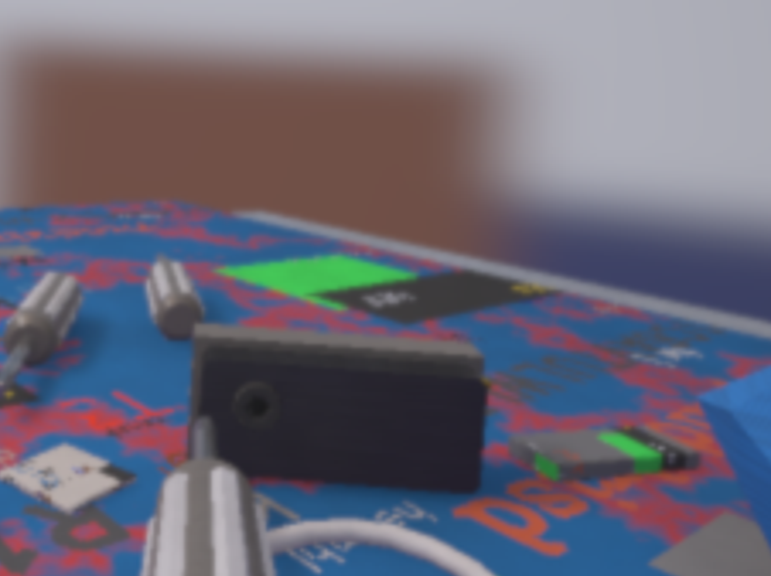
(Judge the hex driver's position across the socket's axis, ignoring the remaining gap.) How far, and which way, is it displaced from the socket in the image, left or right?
15 mm left

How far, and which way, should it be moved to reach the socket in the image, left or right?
15 mm right

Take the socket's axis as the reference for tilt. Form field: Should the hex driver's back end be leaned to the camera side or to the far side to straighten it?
The back end should be leaned 5° to the far side.
